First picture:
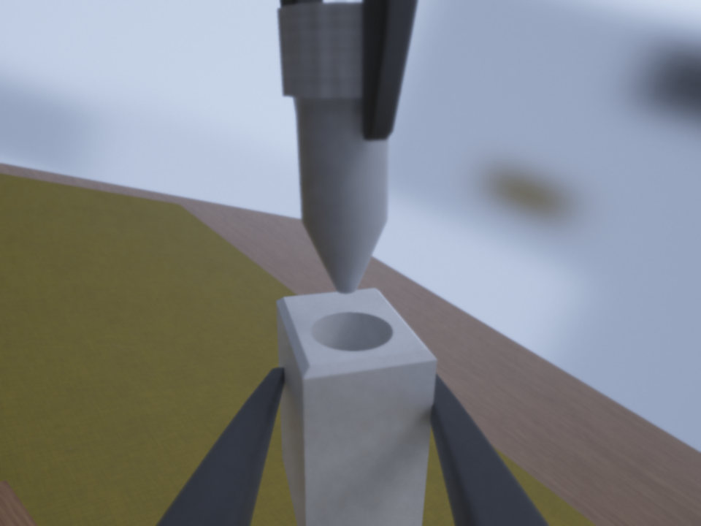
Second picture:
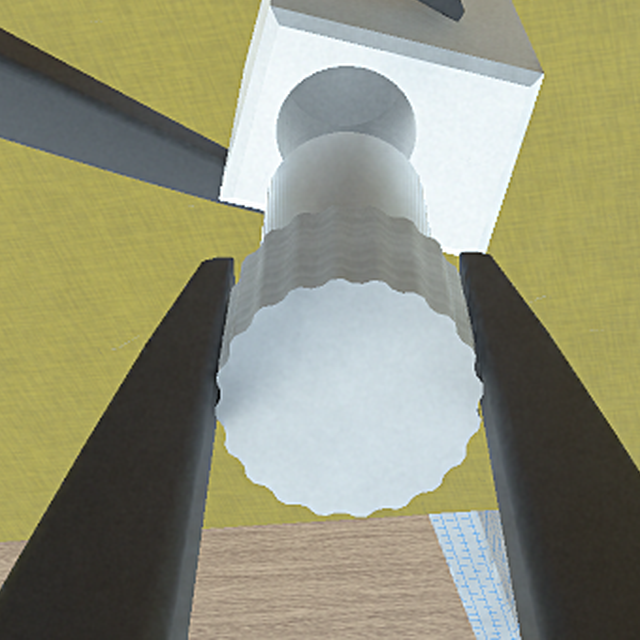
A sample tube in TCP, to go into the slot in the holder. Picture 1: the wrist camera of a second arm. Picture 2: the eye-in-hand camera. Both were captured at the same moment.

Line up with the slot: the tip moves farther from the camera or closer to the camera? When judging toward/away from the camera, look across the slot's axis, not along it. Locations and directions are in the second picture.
Farther

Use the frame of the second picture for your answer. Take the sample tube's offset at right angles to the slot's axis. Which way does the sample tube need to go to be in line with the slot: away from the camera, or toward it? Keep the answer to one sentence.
It needs to go away from the camera.

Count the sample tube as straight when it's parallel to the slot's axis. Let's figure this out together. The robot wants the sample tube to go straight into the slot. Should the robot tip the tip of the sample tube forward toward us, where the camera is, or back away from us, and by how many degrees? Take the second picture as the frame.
Forward toward us, 2 degrees.
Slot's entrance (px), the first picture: [351, 330]
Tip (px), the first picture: [346, 289]
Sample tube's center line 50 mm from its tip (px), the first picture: [340, 39]
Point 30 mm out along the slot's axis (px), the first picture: [354, 202]
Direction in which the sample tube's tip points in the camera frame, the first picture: [0.01, 0.93, 0.37]
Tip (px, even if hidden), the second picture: [344, 152]
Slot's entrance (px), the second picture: [346, 132]
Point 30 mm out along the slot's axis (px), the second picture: [348, 239]
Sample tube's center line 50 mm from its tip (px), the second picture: [348, 369]
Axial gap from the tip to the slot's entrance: 10.7 mm
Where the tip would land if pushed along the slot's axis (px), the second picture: [344, 118]
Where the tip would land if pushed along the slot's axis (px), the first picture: [345, 332]
